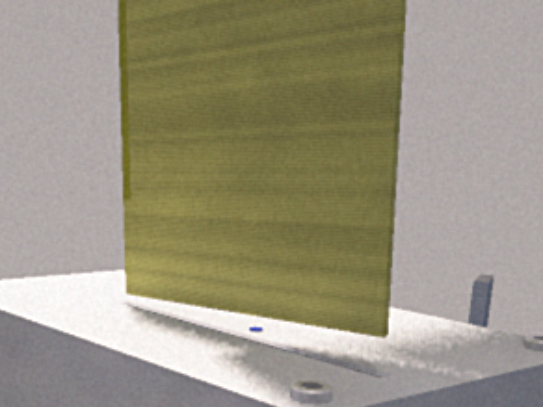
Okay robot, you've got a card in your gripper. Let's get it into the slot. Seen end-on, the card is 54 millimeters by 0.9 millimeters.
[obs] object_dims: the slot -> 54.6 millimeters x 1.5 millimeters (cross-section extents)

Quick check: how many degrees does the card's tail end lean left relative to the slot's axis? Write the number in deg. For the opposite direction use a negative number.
2
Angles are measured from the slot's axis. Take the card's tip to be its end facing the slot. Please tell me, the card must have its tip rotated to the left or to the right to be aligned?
To the left.
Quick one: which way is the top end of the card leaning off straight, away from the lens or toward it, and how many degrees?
Away from the lens, 3°
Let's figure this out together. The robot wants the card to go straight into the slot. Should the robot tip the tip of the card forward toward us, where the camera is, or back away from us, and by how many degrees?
Back away from us, 3 degrees.
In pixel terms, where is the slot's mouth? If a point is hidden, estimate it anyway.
(235, 333)
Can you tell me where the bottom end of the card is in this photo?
(236, 312)
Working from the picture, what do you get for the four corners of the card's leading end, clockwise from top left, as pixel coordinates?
(130, 295), (135, 294), (379, 335), (374, 336)
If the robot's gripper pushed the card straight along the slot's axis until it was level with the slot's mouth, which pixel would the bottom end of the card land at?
(236, 333)
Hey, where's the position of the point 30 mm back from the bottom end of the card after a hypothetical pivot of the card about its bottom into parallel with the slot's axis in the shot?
(247, 86)
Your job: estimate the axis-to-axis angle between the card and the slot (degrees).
3 degrees
